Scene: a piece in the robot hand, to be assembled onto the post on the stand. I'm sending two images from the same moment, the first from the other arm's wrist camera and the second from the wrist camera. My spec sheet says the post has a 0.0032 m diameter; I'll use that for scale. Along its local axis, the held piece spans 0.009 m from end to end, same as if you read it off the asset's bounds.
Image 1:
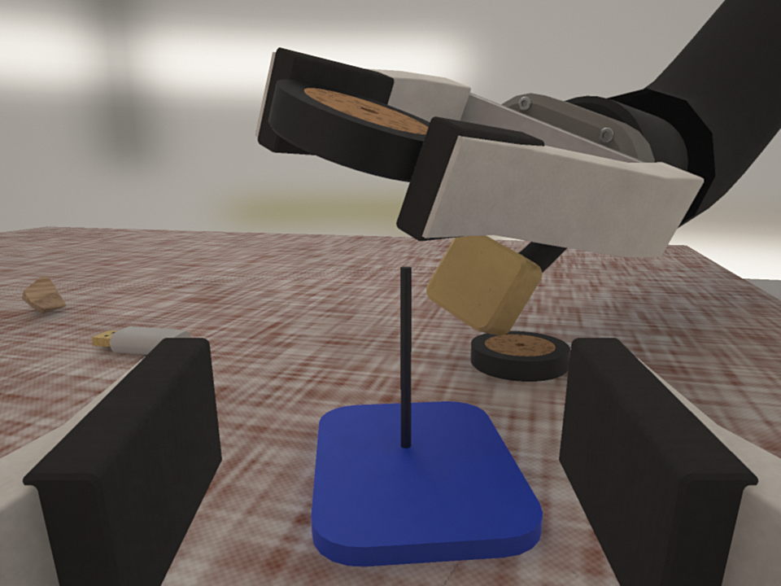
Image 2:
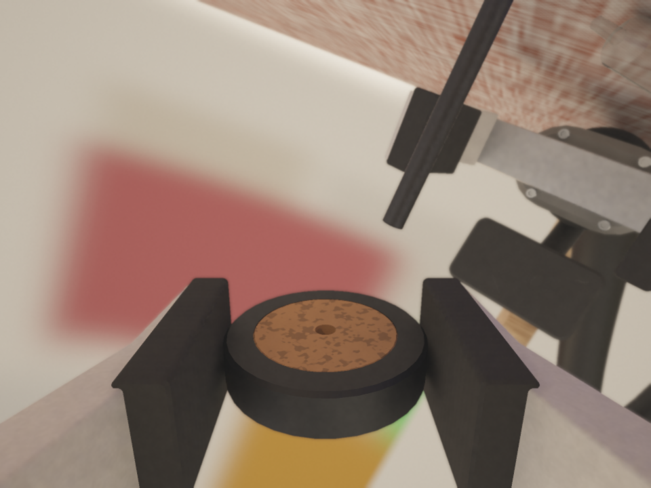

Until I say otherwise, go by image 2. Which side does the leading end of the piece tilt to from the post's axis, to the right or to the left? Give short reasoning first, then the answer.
Leading end at [325, 329]
10 mm back along its center line: [325, 369]
If it were straight, that would be at [308, 365]
The difference has a component of 16.7 px to the right
At about 4.55 px/mm, that's 16.7 / 4.55 = 3.7 mm
Its rear end leans asin(3.7 / 10) = 22° that way, so its leading end points to the left
Final answer: left
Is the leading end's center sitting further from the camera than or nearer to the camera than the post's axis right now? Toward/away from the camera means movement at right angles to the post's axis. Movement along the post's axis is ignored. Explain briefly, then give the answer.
Image 2: leading end at [325, 329], post at [392, 224]
Image 1: leading end at [358, 149], post at [406, 267]
Let g be the gap along the axis, d the offset away from image 2's camera, and s the offset to the right in image 2
s ≈ -2.8 mm
In image 2 it looks 26.3 mm out along the axis: 0.98 g - 0.22 d - 0.01 s = 26.3
In image 1 it looks -11.3 mm across the axis (right is positive): -0.43 d + 0.9 s = -11.3
Solving: g = 31.4 mm, d = 20.4 mm
Final answer: further
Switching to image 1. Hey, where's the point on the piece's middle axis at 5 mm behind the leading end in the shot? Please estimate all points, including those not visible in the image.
[364, 128]
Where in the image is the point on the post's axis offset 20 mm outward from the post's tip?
[406, 194]
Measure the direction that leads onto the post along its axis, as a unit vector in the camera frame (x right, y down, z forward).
[0.01, 0.97, 0.22]
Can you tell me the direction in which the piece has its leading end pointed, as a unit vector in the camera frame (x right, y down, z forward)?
[-0.30, 0.86, 0.41]
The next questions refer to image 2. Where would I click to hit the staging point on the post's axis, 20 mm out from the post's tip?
[339, 336]
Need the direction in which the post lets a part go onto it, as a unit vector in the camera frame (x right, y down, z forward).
[0.37, -0.87, -0.32]
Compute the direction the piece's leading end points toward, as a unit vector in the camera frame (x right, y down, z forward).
[0.00, -0.95, -0.31]
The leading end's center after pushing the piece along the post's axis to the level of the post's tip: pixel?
[386, 195]
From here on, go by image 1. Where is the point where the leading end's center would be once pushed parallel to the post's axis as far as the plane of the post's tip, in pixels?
[360, 280]
